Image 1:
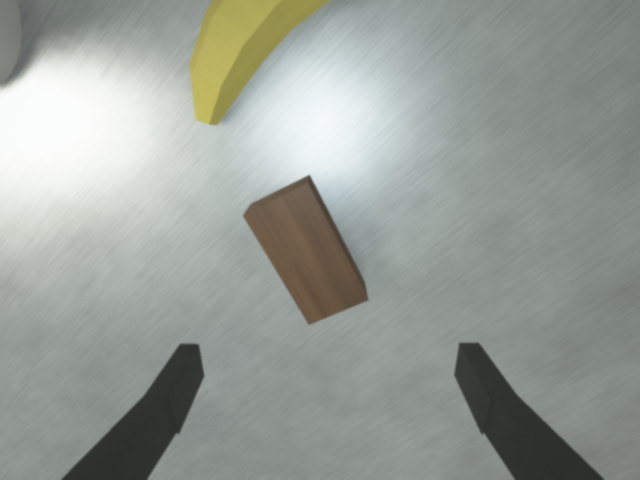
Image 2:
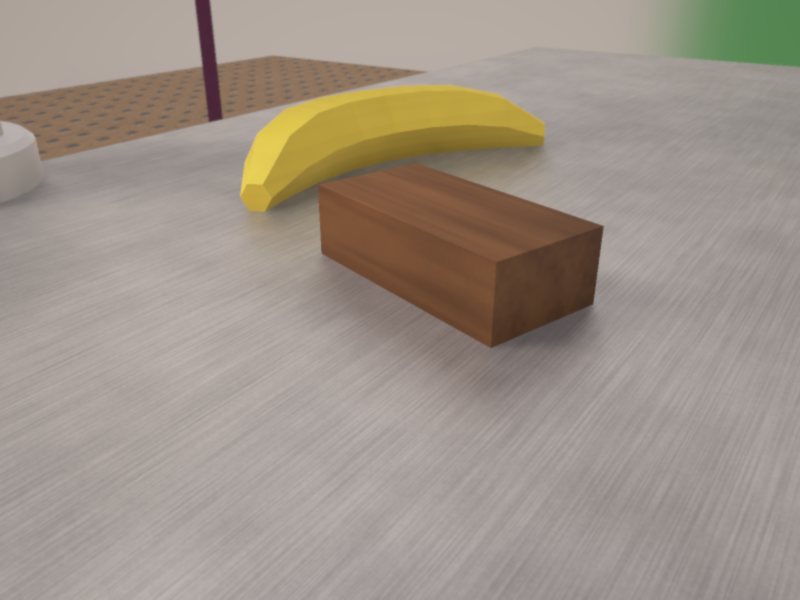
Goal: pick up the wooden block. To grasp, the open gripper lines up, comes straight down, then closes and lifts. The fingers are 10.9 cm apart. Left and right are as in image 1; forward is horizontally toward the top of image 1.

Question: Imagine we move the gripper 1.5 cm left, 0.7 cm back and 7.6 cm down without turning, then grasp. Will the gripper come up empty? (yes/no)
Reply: no
